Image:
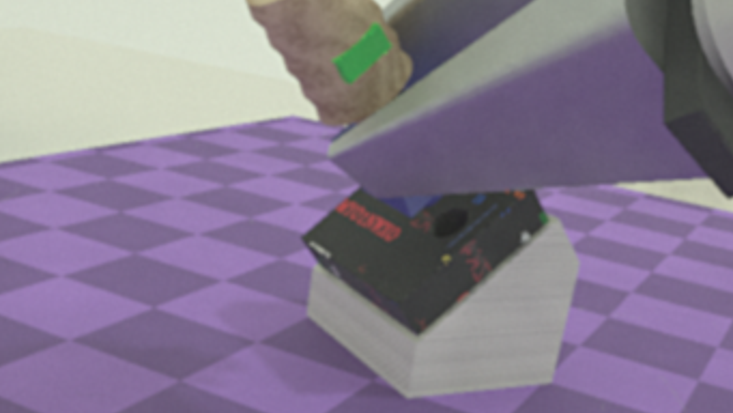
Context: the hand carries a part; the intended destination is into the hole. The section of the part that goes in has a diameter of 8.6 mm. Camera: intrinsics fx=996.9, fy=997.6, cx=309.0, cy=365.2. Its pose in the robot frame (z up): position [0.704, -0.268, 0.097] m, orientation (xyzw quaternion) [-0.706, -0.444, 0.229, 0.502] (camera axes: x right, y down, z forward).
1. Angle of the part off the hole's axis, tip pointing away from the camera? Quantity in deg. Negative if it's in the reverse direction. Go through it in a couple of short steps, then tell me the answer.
Tip at [428, 195]
50 mm back along its center line: [322, 21]
If it were straight, that would be at [325, 15]
The difference has a component of 3.9 px nearer to the camera
At about 1.8 px/mm, that's 3.9 / 1.8 = 2.2 mm
Its tail end leans asin(2.2 / 50) = 3° that way, so its tip points further from the camera
=> 3
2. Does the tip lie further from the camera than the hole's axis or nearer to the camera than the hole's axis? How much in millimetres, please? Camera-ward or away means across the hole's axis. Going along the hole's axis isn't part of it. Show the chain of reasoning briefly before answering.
Tip at [428, 195], hole at [449, 222]
Gap along the axis ≈ 8.2 mm
Pushed straight in, it lands at [443, 220]
Its miss has a component of 5.1 px further from the camera
Scale that way ≈ 2.32 px/mm
Offset = 5.1 / 2.32 = 2.2 mm
=> 2.2 mm further
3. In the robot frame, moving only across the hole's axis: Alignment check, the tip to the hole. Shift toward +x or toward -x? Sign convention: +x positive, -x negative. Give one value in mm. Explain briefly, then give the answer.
Move to the right ≈ 1.1 mm, along [0.38, 0.69, 0.62]
Move further from the camera ≈ -2.2 mm, along [-0.92, 0.31, 0.22]
x: 1.1 × 0.38 + -2.2 × -0.92 = 2.4 mm
=> 2.4
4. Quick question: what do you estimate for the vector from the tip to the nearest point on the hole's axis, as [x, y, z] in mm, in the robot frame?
[2.5, 0.1, 0.2]
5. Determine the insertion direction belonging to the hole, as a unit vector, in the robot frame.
[0.05, 0.66, -0.75]
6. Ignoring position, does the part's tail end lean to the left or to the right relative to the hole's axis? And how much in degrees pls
1° left
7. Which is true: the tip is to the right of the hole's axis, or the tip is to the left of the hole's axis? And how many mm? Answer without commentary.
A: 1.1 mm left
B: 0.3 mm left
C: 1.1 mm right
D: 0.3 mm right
A
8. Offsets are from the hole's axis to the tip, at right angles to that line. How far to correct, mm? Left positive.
-1.1 mm
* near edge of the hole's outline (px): [455, 232]
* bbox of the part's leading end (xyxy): [412, 182, 444, 207]
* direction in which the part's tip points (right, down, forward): [0.51, 0.60, 0.62]
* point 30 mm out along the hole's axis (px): [393, 123]
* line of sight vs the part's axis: 56°
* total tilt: 3°
